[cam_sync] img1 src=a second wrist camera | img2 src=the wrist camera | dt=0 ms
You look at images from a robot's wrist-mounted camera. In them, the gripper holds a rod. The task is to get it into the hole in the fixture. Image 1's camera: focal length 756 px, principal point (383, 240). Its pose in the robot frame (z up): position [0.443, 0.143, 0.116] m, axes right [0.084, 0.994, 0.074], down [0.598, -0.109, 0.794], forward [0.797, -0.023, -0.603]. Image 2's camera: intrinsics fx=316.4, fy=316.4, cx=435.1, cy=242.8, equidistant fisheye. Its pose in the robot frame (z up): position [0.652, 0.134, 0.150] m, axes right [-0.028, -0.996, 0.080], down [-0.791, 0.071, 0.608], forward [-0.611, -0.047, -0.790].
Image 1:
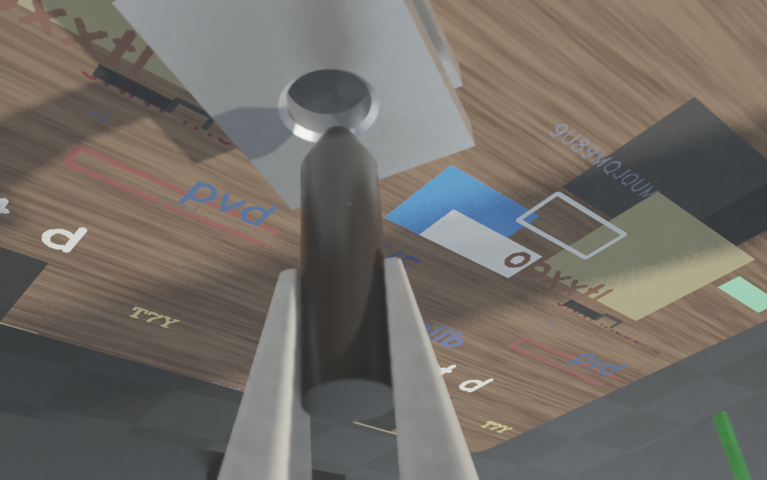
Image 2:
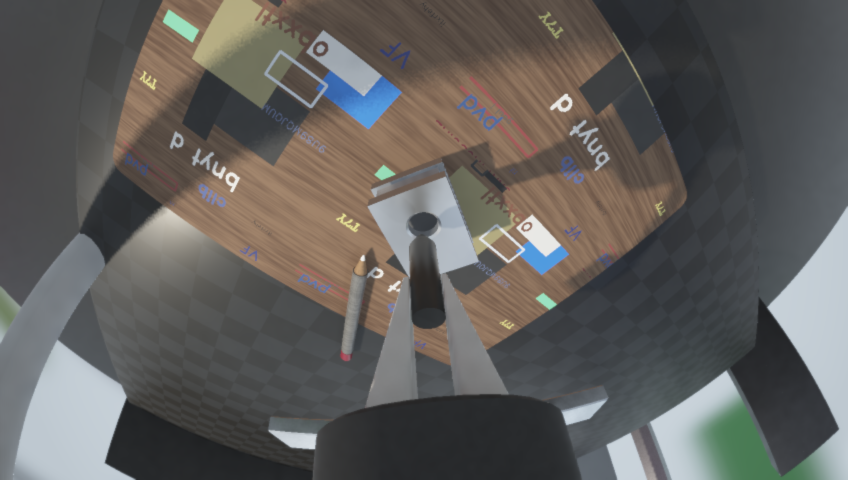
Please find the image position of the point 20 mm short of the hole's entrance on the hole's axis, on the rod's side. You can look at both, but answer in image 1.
(332, 180)
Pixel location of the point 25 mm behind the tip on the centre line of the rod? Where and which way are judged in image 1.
(342, 237)
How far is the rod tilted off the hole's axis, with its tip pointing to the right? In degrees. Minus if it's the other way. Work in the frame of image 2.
0
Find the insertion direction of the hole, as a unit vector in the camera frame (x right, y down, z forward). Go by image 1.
[-0.07, -0.79, 0.60]
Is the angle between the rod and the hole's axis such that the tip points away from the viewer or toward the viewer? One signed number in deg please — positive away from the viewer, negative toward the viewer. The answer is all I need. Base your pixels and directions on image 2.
0
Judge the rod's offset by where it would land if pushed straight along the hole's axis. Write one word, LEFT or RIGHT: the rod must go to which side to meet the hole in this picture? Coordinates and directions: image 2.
RIGHT
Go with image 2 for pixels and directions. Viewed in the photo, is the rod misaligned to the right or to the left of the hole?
Left
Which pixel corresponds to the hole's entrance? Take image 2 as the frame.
(423, 226)
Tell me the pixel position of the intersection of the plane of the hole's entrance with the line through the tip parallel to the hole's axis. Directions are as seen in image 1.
(336, 102)
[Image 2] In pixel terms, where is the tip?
(421, 238)
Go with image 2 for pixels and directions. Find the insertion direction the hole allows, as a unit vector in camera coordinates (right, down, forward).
[-0.08, -0.61, 0.79]
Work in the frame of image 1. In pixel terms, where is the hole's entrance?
(328, 107)
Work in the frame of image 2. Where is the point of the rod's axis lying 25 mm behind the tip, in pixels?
(424, 268)
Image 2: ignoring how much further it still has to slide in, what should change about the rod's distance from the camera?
make it closer
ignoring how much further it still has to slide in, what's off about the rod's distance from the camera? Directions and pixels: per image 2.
it's too far
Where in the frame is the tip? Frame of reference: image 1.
(338, 136)
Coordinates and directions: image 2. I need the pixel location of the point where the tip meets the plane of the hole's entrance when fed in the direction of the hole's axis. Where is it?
(420, 228)
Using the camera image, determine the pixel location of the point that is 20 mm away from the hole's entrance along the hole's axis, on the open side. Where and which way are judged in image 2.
(425, 248)
